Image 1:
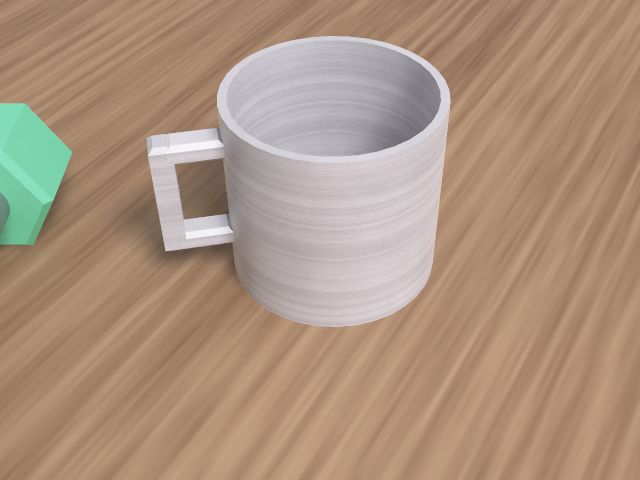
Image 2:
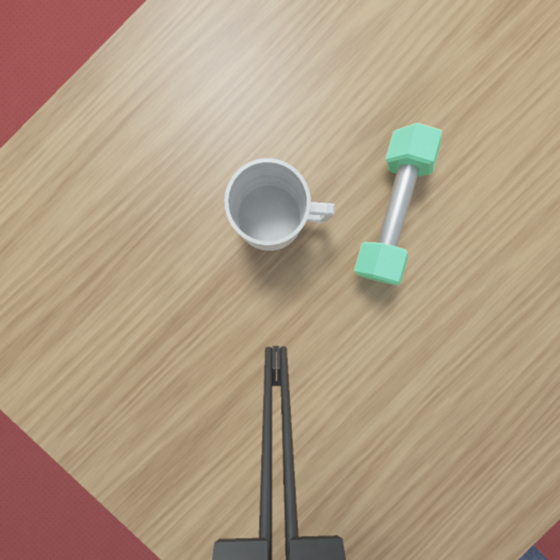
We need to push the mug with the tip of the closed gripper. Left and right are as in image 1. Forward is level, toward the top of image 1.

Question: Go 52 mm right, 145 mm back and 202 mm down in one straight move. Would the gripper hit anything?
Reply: Yes.
